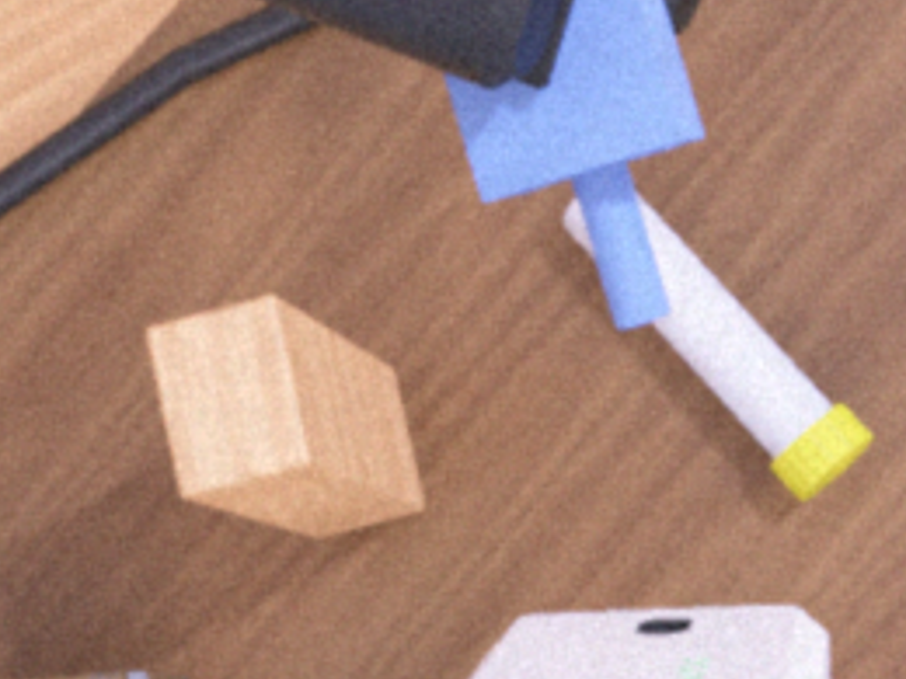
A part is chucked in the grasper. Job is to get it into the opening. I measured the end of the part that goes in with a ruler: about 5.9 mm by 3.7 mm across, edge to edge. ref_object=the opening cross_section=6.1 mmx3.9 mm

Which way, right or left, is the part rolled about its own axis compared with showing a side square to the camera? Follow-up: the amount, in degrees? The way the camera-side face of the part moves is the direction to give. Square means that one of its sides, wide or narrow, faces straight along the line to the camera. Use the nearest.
Left, 8°

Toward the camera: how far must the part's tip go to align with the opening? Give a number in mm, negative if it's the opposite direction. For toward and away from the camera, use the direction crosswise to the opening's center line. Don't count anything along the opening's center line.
1

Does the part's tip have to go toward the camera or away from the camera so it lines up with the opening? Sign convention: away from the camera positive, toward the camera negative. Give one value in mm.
-1

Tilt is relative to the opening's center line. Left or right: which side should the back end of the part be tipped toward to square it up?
Right

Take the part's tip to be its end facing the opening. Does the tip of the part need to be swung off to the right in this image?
No.
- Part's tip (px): [645, 321]
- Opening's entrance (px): [664, 626]
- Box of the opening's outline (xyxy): [634, 617, 693, 635]
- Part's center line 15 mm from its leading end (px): [580, 112]
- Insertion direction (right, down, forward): [0.06, 0.99, 0.08]
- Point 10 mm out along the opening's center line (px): [655, 482]
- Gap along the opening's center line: 21 mm
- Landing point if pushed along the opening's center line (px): [663, 622]
